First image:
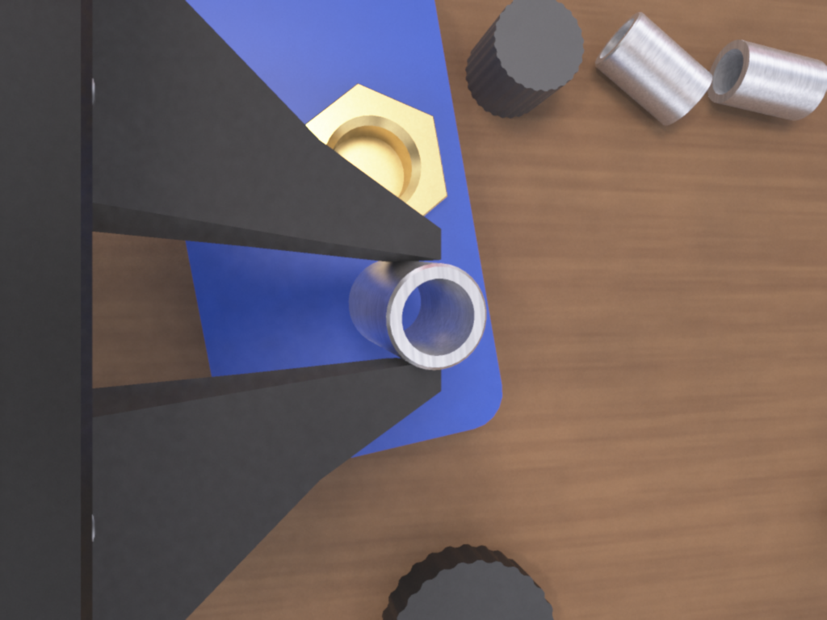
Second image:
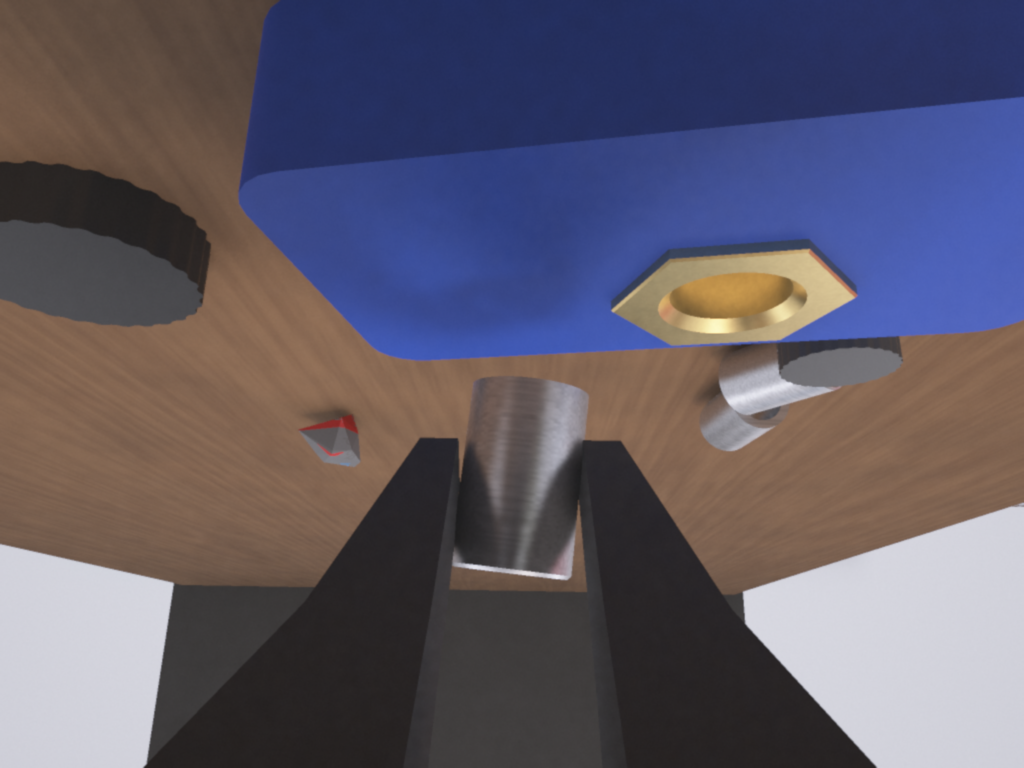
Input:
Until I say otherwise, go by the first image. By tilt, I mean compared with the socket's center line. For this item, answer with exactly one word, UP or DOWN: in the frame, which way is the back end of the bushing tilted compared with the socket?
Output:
DOWN
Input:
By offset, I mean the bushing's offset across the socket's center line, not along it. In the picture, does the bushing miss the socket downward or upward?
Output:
It misses downward in the picture.
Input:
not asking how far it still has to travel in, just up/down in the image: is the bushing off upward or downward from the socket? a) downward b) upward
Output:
a
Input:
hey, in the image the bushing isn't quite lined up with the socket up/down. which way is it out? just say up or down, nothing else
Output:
down
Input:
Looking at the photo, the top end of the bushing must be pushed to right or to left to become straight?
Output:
left
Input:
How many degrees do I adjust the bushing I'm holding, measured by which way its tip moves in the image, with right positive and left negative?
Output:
6°
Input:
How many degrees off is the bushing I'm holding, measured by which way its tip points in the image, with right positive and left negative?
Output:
-6°
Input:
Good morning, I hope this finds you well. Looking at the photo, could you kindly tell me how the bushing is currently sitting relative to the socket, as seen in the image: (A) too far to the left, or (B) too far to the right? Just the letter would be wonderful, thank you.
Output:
B
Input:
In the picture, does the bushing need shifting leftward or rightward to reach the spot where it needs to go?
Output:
It needs shifting leftward.
